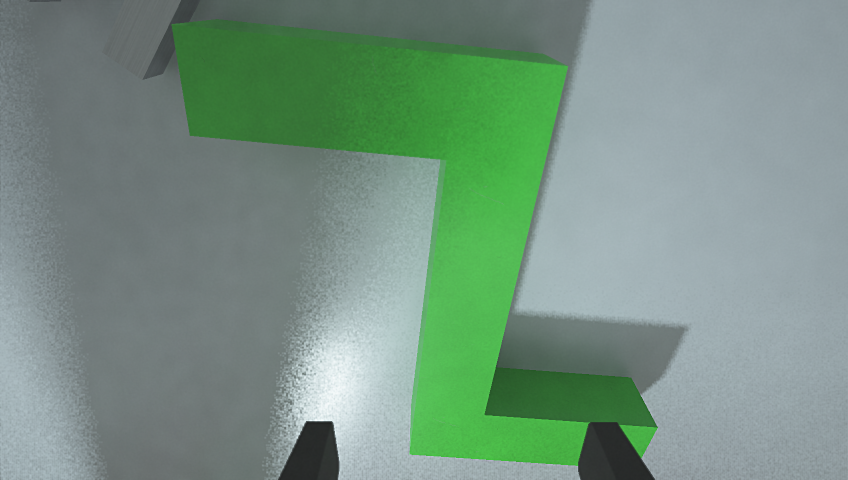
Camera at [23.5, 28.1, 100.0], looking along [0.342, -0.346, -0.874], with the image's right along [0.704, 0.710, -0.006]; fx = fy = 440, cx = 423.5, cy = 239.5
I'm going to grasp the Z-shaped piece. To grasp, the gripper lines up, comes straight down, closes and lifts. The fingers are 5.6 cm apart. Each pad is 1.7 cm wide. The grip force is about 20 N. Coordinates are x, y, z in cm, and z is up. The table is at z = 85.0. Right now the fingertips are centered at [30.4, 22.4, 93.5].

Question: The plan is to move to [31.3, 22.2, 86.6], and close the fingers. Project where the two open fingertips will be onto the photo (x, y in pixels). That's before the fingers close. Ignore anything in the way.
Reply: [384, 291] and [534, 291]

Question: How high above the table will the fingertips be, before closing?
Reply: 1.6 cm

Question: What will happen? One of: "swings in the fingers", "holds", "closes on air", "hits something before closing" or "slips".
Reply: holds
